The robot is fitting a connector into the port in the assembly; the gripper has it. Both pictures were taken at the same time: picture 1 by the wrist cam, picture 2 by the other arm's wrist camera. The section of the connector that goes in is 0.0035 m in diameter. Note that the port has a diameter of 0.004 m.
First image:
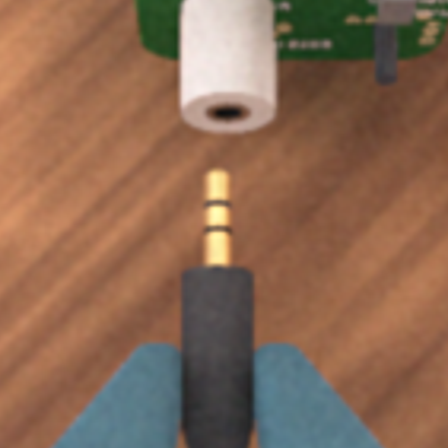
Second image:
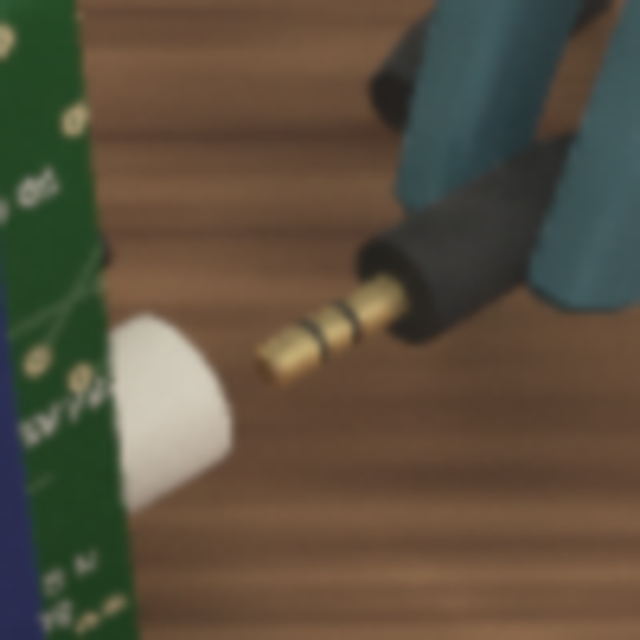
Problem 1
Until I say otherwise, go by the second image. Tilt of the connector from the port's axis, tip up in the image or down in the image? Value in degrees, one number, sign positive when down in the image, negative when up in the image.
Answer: 0
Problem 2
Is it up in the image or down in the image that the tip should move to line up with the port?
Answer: up
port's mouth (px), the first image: (228, 112)
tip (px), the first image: (217, 173)
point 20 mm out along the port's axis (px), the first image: (228, 256)
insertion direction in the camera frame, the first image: [0.00, -0.98, 0.21]
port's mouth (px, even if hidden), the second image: (175, 390)
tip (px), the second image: (265, 369)
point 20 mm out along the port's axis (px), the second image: (366, 276)
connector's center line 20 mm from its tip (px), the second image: (449, 260)
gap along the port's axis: 7.9 mm
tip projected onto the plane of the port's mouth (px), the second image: (189, 415)
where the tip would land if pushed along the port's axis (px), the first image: (217, 118)
